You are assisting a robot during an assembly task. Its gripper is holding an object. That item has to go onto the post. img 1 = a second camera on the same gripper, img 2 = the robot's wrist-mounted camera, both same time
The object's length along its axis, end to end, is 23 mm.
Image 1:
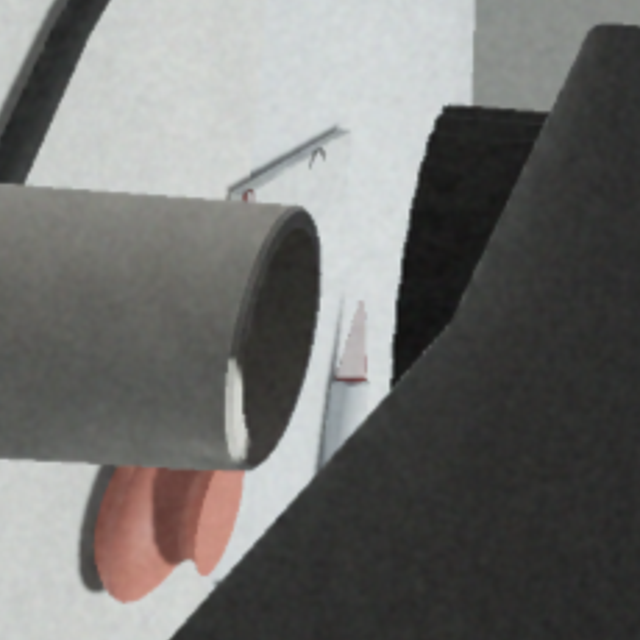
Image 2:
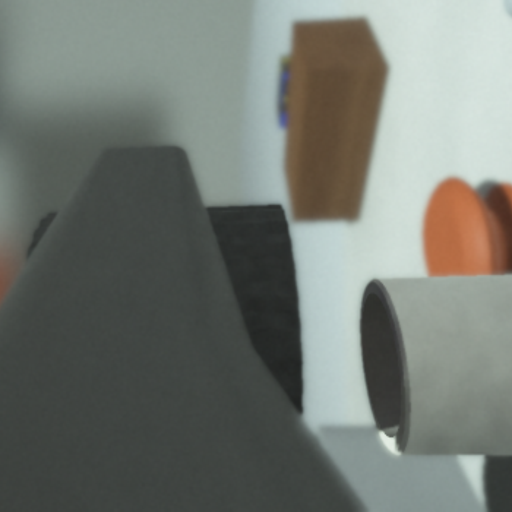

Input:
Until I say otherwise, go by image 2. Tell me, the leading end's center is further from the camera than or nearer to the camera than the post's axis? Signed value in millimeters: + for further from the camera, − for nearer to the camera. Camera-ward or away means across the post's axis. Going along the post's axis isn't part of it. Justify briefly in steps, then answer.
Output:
Image 2: leading end at x=286, y=315, post at x=379, y=362
Image 1: leading end at x=430, y=272, post at x=283, y=332
Let g be the gap along the axis, d the offset away from image 2's camera, and s the offset downward in image 2
s ≈ -4.4 mm
In image 2 it looks 8.1 mm out along the axis: 0.97 g + 0.24 d + 0.01 s = 8.1
In image 1 it looks -4.2 mm across the axis (down is positive): -0.71 d + 0.7 s = -4.2
Solving: g = 8.0 mm, d = 1.6 mm
So: 1.6
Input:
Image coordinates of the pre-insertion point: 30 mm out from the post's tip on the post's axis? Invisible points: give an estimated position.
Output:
x=61, y=367
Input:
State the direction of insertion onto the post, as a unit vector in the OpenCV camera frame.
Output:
[1.00, -0.04, -0.08]
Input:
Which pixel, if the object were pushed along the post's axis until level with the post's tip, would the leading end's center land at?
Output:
x=369, y=313
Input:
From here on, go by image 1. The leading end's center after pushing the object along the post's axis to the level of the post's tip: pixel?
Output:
x=306, y=264
